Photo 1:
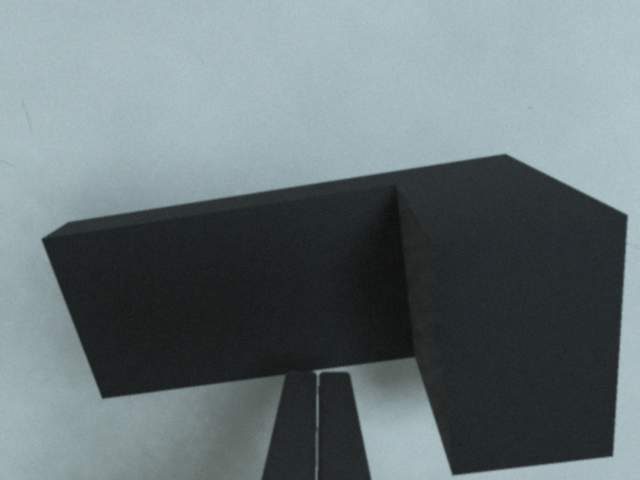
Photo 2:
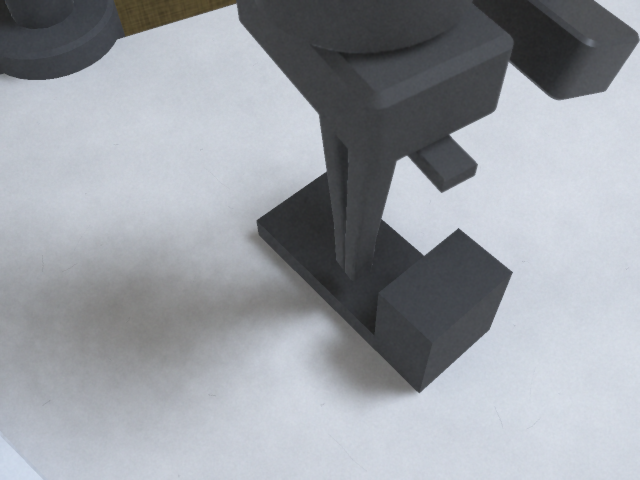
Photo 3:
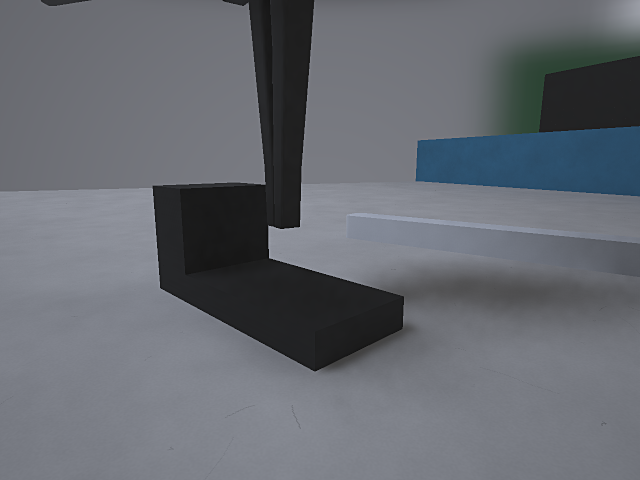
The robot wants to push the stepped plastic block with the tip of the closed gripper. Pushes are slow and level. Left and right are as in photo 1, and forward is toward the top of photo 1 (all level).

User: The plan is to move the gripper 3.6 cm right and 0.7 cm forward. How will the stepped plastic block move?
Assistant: It slides, and turns counterclockwise by about 10° (seen from above).

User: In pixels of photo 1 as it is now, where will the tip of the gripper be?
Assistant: (480, 367)

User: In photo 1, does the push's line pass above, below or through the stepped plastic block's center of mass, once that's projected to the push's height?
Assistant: Below it

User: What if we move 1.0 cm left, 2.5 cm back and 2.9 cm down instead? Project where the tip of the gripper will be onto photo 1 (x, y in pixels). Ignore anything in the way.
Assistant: (285, 400)
